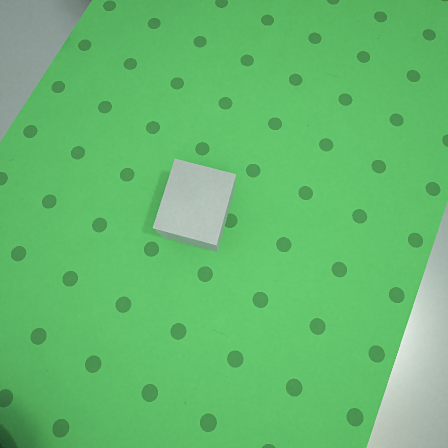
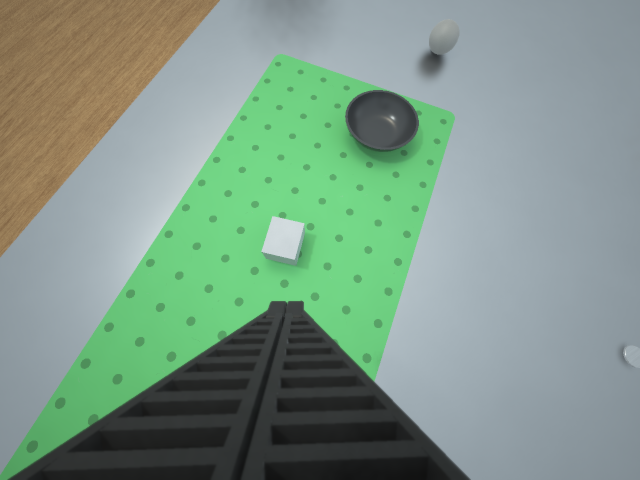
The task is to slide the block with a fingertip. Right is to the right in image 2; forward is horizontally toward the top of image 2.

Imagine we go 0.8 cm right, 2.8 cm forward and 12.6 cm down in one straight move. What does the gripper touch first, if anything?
Nothing
